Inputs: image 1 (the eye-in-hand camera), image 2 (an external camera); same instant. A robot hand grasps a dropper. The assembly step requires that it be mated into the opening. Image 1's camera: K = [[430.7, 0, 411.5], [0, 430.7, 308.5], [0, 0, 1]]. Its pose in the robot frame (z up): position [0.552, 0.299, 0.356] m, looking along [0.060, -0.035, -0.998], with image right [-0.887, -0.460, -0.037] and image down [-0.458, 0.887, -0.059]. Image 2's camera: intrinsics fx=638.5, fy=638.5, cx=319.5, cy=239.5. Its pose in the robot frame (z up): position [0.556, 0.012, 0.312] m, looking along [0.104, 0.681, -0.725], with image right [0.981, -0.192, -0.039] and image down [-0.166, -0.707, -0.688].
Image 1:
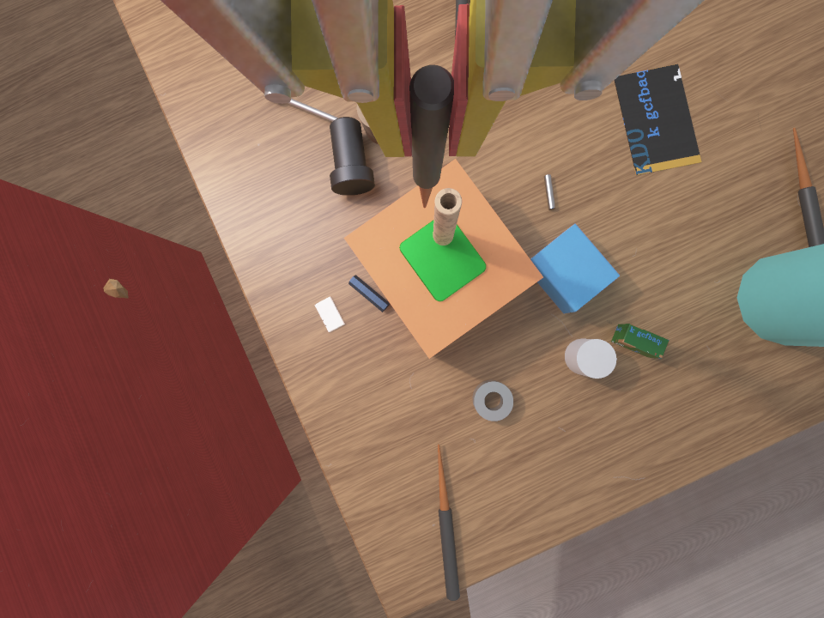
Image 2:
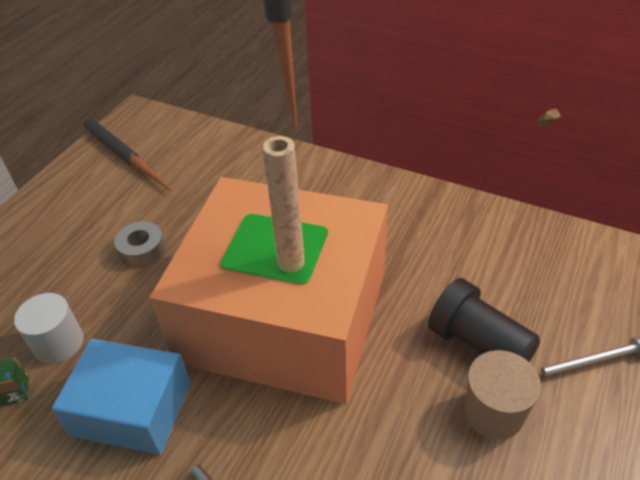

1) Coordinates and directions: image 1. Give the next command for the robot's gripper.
Tilt the dropper's tail end 3° away from the viewer, pivoting on its tip. Move the dropper 11.9 mm to the right and 4.3 mm away from the viewer. Then push it straight in.
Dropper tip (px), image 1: (424, 206)
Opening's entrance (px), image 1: (448, 201)
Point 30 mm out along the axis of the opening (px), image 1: (451, 180)
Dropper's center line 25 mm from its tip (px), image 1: (425, 193)
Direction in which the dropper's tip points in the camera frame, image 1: [0.01, 0.00, 1.00]
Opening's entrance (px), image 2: (278, 145)
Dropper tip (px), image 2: (295, 125)
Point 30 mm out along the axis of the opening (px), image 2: (271, 86)
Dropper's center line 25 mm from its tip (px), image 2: (288, 75)
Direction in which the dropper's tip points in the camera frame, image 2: [0.09, 0.71, 0.70]
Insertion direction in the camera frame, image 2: [0.04, 0.69, 0.72]
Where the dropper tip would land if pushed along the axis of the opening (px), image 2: (295, 130)
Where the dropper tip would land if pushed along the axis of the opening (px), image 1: (424, 208)

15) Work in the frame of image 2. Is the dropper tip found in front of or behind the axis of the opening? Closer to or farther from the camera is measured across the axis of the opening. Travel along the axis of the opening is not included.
Behind

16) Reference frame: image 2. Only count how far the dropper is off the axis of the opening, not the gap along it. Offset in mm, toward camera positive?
-9.5 mm
